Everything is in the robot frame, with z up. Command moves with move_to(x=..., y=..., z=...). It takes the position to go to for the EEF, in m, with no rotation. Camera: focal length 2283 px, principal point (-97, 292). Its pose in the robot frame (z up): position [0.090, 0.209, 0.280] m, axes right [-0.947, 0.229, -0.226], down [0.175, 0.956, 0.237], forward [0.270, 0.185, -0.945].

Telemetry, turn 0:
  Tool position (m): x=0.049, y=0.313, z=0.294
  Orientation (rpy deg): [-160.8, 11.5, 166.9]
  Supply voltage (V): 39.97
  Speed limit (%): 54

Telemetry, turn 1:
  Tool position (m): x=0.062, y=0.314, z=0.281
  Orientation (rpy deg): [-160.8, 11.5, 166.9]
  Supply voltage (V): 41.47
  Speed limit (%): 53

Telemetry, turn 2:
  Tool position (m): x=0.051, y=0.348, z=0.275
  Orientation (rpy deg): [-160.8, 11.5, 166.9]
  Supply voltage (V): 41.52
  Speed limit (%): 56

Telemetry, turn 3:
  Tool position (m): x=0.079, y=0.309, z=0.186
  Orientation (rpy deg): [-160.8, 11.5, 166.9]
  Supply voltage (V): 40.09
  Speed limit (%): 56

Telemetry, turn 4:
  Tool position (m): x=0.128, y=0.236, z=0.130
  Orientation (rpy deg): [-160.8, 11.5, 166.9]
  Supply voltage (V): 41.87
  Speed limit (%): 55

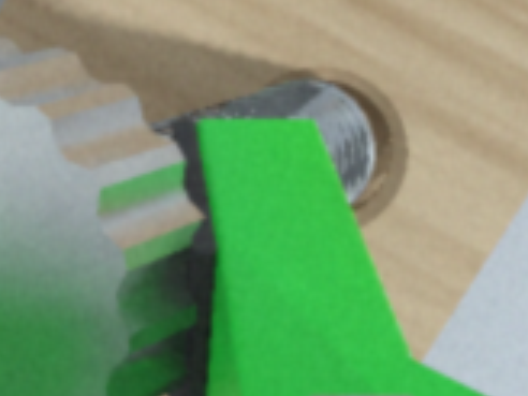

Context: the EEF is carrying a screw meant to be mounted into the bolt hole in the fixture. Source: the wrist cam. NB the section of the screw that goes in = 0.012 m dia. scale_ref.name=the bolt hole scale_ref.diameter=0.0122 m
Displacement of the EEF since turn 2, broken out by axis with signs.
x=0.077, y=-0.112, z=-0.145
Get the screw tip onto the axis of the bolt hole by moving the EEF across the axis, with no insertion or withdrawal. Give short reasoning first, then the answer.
Now at x=0.128, y=0.236, z=0.130
Move by x=0.000, y=0.001, z=0.000
x: 0.128 + 0.000 = 0.128
y: 0.236 + 0.001 = 0.237
z: 0.130 + 0.000 = 0.130
=> move_to(x=0.128, y=0.237, z=0.130)
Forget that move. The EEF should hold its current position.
move_to(x=0.128, y=0.236, z=0.130)
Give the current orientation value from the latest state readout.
[-160.8, 11.5, 166.9]
